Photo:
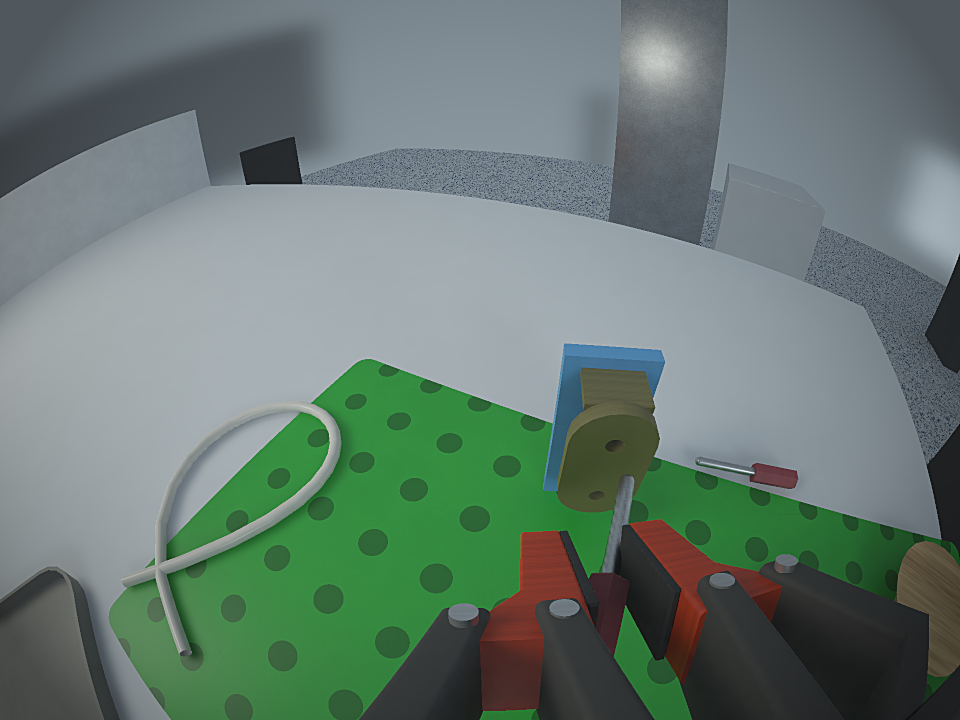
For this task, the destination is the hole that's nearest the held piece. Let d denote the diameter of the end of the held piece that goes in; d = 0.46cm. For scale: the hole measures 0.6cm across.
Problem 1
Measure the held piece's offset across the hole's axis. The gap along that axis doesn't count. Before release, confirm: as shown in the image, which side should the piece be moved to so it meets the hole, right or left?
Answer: Left
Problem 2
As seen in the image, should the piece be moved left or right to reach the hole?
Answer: Left
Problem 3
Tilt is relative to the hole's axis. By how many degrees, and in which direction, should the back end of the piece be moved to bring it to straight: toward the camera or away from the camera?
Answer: 8°, away from the camera
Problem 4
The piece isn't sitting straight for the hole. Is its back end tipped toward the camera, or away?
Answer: Toward
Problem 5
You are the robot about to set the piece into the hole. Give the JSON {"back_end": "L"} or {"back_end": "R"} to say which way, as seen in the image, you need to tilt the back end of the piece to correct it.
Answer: {"back_end": "R"}
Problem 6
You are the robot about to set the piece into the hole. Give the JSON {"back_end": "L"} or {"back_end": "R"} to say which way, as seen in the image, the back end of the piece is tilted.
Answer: {"back_end": "L"}
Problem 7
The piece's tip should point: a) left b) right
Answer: a
